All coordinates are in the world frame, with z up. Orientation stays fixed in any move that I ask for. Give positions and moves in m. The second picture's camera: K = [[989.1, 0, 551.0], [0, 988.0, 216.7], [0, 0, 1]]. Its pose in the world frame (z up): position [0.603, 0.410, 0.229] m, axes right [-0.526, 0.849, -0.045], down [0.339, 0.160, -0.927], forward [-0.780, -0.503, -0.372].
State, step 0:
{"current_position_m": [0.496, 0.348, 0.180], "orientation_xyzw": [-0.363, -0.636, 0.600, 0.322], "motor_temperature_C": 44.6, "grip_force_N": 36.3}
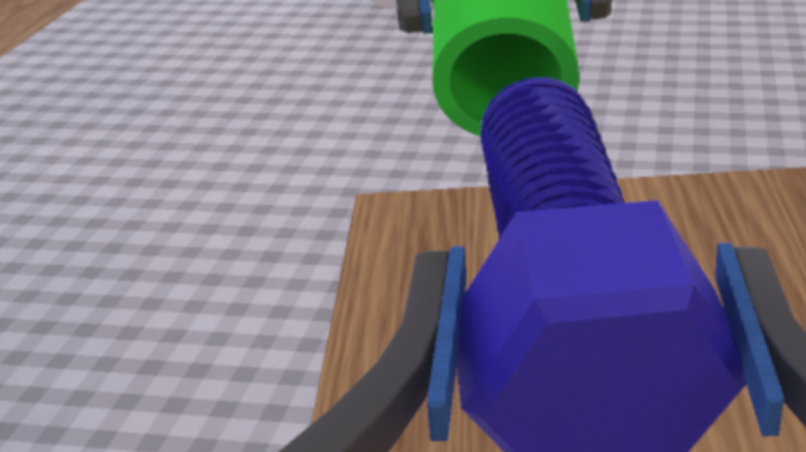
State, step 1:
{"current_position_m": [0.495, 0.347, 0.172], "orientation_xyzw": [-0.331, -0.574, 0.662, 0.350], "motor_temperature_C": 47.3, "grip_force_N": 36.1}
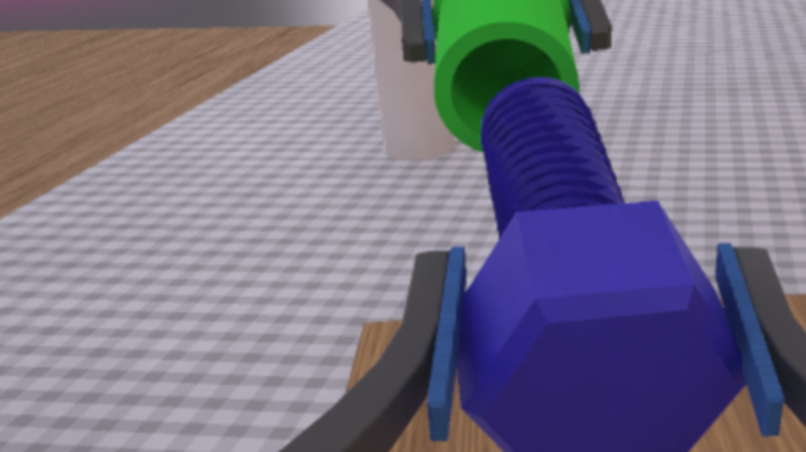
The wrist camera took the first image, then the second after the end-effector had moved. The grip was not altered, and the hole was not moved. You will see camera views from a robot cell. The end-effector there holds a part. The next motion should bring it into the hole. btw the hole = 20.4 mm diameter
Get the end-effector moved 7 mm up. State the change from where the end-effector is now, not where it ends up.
[0.000, 0.000, 0.007]
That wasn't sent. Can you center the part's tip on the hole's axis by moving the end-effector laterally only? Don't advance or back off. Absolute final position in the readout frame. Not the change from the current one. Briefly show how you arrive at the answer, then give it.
Now at [0.495, 0.347, 0.172]
Move by [0.003, -0.004, 0.002]
x: 0.495 + 0.003 = 0.498
y: 0.347 - 0.004 = 0.343
z: 0.172 + 0.002 = 0.174
=> [0.498, 0.343, 0.174]
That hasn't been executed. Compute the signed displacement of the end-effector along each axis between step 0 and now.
[-0.001, -0.001, -0.008]
